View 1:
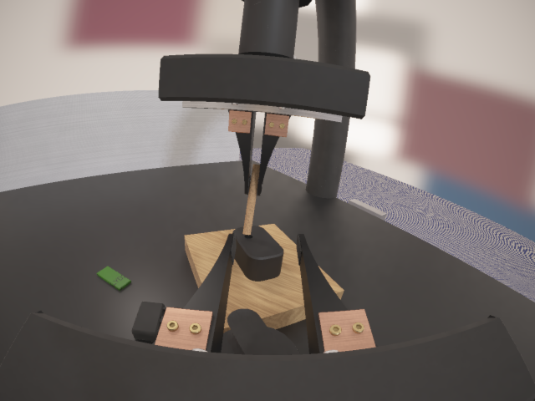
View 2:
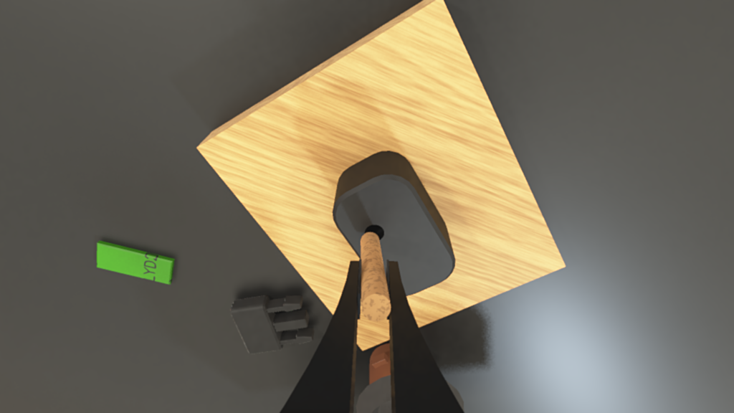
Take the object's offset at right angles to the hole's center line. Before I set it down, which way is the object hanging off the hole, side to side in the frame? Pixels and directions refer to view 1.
Left
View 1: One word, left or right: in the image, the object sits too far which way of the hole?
left
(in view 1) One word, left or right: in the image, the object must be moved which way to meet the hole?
right
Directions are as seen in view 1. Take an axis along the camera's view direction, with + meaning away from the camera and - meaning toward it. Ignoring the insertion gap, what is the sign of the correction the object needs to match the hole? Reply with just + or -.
+
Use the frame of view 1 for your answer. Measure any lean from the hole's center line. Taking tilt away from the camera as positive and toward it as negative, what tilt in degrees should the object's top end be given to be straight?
-18.1°
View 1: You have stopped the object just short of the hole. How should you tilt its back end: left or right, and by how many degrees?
Left, 3.8°
